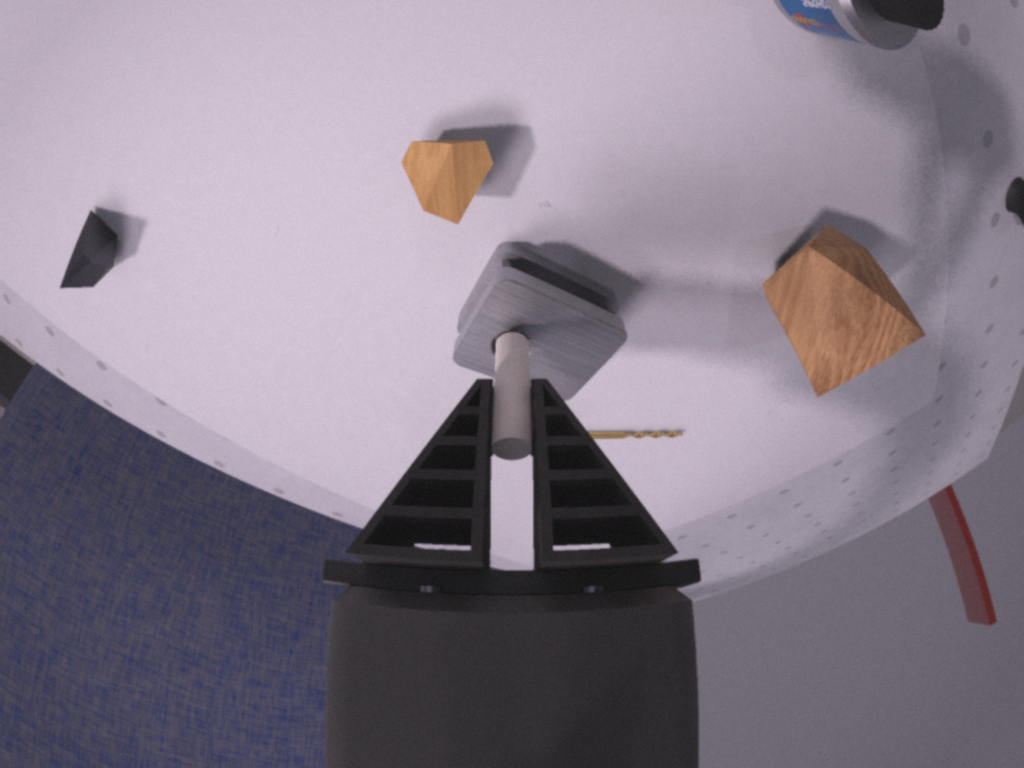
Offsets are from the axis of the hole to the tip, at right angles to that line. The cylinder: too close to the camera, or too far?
Too close
